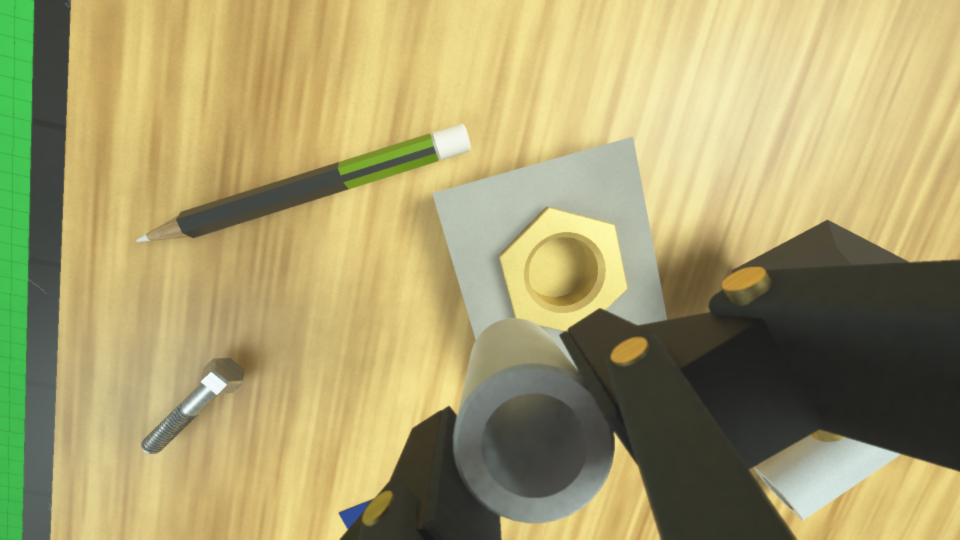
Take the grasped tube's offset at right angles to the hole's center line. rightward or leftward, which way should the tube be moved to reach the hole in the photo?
rightward
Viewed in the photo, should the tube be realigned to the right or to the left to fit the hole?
Right
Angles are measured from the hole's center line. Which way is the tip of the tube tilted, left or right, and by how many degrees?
Right, 5 degrees
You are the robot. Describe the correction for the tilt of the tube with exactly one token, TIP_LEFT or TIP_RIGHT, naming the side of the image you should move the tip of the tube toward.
TIP_LEFT
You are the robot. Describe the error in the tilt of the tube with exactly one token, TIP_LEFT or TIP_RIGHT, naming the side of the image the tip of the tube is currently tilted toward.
TIP_RIGHT
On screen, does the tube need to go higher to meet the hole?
Yes
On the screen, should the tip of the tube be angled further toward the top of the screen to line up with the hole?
Yes
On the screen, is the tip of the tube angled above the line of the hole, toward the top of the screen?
No
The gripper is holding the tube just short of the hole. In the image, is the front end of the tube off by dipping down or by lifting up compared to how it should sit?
down
